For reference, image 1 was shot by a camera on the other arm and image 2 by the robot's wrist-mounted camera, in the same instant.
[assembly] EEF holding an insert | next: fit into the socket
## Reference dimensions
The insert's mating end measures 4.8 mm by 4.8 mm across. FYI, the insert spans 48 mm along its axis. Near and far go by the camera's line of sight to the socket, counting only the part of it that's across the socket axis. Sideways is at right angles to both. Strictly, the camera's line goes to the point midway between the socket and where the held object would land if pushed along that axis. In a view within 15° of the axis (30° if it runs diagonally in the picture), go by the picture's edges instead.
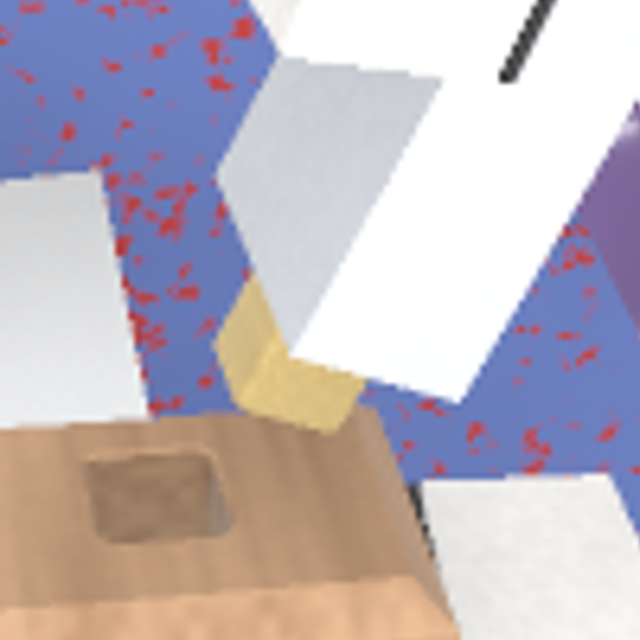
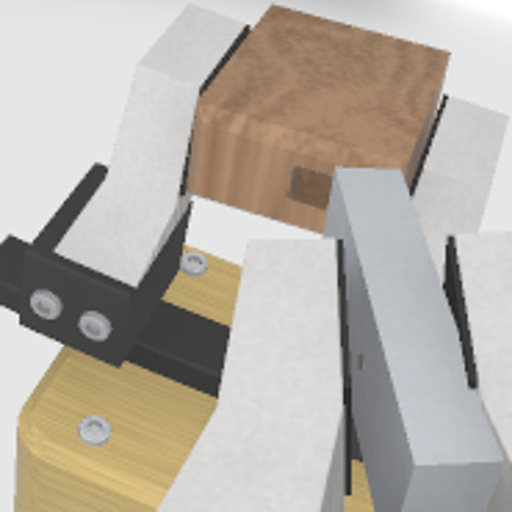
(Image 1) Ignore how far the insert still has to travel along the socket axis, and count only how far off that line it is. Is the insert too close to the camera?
No.

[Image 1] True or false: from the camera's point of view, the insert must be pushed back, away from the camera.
False

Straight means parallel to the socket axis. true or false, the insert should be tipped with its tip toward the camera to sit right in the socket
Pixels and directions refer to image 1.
false

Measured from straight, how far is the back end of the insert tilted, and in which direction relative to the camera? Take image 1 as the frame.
9°, away from the camera

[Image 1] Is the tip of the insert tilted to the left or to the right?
The tip is tilted to the left.

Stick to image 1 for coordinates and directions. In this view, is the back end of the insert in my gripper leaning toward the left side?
No

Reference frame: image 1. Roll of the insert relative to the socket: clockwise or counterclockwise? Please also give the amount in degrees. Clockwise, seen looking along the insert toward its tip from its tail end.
counterclockwise, 1°

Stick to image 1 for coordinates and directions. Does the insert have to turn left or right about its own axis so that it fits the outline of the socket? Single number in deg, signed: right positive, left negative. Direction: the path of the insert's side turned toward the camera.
-1

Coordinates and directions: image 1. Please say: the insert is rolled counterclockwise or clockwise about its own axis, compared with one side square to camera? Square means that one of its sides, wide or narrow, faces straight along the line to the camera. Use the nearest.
counterclockwise

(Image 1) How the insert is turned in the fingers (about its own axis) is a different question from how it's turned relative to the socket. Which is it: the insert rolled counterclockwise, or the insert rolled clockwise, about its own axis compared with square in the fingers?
clockwise

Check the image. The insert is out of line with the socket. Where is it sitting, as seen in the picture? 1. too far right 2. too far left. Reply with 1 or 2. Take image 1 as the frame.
1

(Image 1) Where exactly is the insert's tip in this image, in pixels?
[274, 388]

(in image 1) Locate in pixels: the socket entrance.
[157, 493]

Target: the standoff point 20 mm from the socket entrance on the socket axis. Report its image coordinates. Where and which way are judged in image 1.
[186, 48]

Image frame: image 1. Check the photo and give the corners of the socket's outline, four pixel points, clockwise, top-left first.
[81, 455], [210, 446], [235, 531], [100, 542]

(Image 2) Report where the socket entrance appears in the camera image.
[310, 188]

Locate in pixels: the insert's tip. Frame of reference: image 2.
[351, 189]

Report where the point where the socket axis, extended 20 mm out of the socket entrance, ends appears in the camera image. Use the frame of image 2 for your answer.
[257, 291]

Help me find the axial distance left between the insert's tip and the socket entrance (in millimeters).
2.2 mm

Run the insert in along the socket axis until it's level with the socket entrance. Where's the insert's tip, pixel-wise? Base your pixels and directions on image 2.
[356, 179]

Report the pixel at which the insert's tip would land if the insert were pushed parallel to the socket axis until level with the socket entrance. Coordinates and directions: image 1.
[270, 431]

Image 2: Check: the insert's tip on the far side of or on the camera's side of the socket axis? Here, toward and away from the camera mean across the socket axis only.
camera's side
